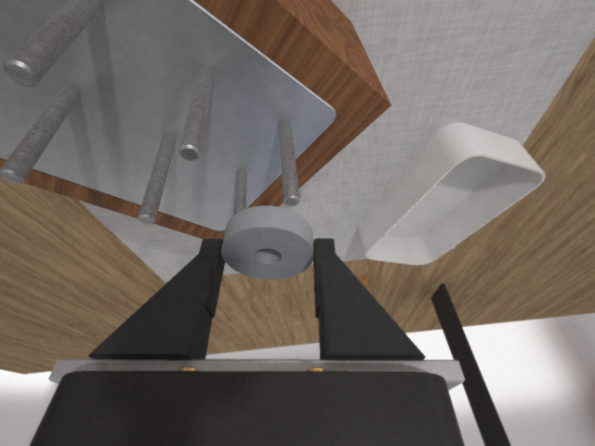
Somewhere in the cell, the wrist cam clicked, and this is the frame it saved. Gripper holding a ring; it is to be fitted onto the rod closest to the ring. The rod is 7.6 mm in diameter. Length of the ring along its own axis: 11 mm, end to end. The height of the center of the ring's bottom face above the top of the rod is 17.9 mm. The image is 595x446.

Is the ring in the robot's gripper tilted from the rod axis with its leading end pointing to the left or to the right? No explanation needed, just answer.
right
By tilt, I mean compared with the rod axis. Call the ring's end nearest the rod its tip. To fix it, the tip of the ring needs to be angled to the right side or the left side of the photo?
It needs to be angled to the left side.
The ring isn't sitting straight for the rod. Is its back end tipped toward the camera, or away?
Toward
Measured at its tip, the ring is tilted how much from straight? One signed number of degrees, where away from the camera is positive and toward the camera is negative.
+4°
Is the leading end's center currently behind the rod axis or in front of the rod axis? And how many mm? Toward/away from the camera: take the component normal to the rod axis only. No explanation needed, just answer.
in front, 0.4 mm
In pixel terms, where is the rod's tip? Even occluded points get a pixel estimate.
(292, 202)
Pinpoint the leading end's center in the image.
(269, 235)
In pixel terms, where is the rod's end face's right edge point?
(298, 201)
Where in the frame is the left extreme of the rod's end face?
(285, 202)
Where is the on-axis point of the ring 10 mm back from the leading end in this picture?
(268, 255)
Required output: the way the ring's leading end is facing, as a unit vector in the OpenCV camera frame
[0.01, -0.76, 0.65]
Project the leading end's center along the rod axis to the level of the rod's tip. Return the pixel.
(268, 203)
